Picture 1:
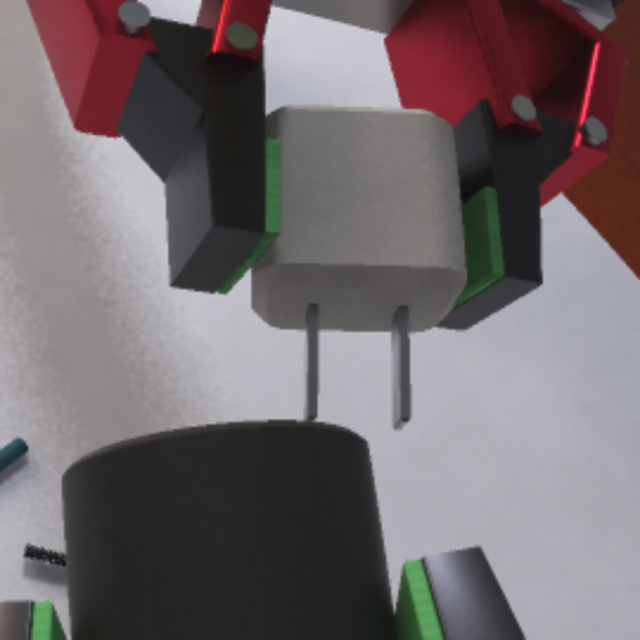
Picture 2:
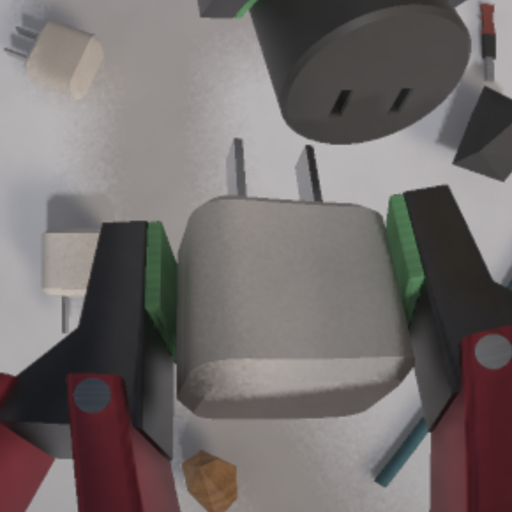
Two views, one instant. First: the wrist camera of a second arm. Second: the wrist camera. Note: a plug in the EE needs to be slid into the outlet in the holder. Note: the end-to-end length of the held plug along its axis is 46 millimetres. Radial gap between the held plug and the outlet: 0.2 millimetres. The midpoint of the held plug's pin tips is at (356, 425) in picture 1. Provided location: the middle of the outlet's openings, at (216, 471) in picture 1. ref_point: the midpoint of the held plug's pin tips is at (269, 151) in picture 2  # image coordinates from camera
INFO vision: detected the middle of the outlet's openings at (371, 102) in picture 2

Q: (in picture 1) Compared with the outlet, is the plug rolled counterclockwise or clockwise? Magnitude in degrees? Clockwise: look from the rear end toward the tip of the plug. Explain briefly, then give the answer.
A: Across its tip, its midline runs from (304, 424) to (407, 426)
Matched to the outlet, that would run from (305, 423) to (406, 426)
So it's rolled about 0°
So: 0 degrees

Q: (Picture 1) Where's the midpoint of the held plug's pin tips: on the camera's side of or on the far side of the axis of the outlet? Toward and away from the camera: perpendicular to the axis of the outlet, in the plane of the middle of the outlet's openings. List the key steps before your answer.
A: Picture 1: tip at (356, 425), outlet at (216, 471)
Picture 2: tip at (269, 151), outlet at (371, 102)
Let g be the gap along the axis, d the offset away from picture 1's camera, and s the offset to the right in picture 1
s ≈ 19.1 mm
In picture 1 it looks 3.8 mm out along the axis: 0.98 g - 0.22 d + 0.02 s = 3.8
In picture 2 it looks -19.7 mm across the axis (right is positive): -0.66 d - 0.75 s = -19.7
Solving: g = 5.3 mm, d = 8.1 mm
So: Far side

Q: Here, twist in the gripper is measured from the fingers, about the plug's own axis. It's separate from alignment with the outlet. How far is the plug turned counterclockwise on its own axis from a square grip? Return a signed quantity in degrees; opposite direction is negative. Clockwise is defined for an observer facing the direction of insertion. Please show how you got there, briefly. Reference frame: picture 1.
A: Across its tip, its midline runs from (304, 424) to (407, 426)
Square in the fingers, that would run from (308, 420) to (401, 429)
So it's rolled about 19° clockwise
So: -19

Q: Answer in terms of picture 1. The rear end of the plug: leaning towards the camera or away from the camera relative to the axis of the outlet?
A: Towards

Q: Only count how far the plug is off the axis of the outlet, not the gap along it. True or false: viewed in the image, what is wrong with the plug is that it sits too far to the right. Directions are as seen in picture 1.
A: True

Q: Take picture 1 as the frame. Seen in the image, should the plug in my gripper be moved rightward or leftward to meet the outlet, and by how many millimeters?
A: Leftward, 19.1 mm

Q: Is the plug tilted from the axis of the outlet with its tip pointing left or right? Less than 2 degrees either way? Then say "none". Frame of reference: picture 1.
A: Left

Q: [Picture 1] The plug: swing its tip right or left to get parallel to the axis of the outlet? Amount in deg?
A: 10 degrees right

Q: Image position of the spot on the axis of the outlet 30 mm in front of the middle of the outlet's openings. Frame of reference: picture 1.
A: (192, 261)

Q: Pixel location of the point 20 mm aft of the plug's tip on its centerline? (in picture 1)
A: (355, 289)

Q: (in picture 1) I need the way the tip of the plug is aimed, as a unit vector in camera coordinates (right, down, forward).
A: [-0.08, 0.92, -0.39]

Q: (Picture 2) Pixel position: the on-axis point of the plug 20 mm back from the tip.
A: (279, 248)

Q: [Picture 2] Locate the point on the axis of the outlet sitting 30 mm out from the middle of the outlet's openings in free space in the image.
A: (430, 242)

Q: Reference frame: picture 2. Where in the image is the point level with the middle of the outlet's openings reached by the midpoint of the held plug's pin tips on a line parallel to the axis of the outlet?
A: (262, 128)

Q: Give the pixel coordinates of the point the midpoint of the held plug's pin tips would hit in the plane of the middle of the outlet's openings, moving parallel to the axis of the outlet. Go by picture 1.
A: (362, 462)

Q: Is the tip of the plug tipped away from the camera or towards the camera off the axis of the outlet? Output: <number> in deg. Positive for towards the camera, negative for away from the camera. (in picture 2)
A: -7
